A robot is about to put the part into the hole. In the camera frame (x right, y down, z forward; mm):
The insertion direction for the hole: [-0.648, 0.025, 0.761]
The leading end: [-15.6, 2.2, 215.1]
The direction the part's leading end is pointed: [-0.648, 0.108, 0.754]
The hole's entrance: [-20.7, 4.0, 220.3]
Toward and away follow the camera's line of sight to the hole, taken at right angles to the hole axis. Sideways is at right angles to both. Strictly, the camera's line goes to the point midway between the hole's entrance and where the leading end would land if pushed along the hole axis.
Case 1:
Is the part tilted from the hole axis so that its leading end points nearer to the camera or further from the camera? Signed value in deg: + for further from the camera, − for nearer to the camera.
0
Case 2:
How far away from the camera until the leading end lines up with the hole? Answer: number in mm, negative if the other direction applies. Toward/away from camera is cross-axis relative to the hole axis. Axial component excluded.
-0.6
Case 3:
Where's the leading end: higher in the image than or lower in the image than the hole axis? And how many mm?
Higher, 1.6 mm
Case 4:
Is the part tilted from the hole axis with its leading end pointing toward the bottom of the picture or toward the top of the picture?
Down
